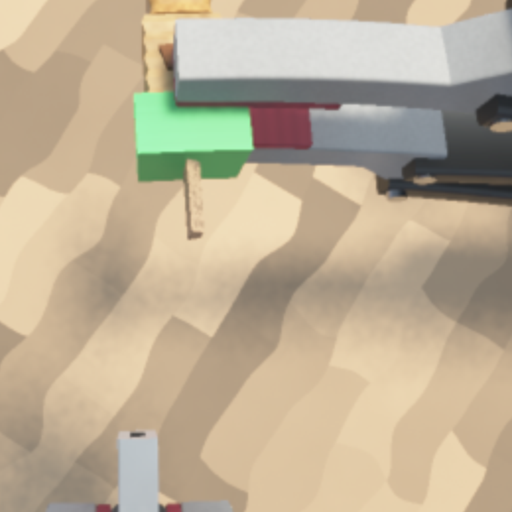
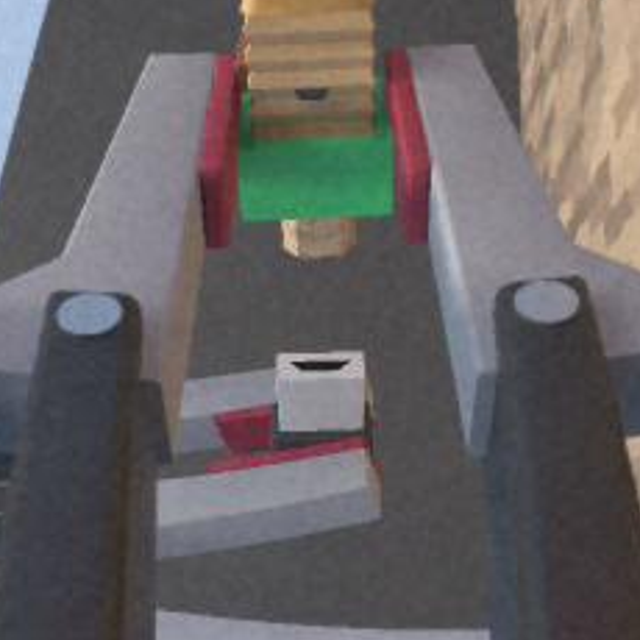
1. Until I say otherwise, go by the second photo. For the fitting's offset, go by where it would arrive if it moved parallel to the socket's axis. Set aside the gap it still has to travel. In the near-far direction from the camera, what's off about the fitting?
It's too near the camera.

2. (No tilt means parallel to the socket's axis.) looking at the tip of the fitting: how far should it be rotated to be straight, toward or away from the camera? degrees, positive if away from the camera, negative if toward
+2°

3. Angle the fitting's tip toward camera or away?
away

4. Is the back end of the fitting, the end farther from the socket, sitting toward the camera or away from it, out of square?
Away from it
